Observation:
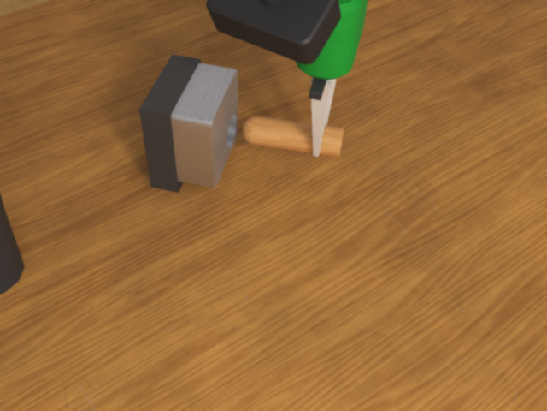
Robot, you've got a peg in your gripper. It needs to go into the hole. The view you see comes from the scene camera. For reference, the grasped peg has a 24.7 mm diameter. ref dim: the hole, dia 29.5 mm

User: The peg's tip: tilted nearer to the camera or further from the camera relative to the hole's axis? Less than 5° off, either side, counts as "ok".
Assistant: ok

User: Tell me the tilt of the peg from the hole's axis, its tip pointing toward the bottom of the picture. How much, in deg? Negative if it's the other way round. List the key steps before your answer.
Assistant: Tip at (242, 128)
50 mm back along its center line: (301, 137)
If it were straight, that would be at (300, 139)
The difference has a component of 2.6 px toward the top of the picture
At about 1.2 px/mm, that's 2.6 / 1.2 = 2.2 mm
Its rear end leans asin(2.2 / 50) = 3° that way, so its tip points toward the bottom of the picture
Answer: 3

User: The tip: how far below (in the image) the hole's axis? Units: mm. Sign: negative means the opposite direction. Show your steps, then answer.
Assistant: Tip at (242, 128), hole at (231, 131)
Gap along the axis ≈ 9.6 mm
Pushed straight in, it lands at (231, 126)
Its miss has a component of 4.3 px toward the top of the picture
Scale that way ≈ 1.18 px/mm
Offset = 4.3 / 1.18 = 3.6 mm
Answer: -3.6
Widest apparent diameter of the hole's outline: 34 px
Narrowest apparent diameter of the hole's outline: 8 px
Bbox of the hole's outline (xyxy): [227, 113, 236, 148]
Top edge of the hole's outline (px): (235, 113)
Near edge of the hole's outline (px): (228, 130)
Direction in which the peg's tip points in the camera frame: [-0.98, -0.15, 0.11]
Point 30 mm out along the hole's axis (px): (265, 137)
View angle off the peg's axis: 80°
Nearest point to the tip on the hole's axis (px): (242, 133)
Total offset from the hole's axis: 4.8 mm
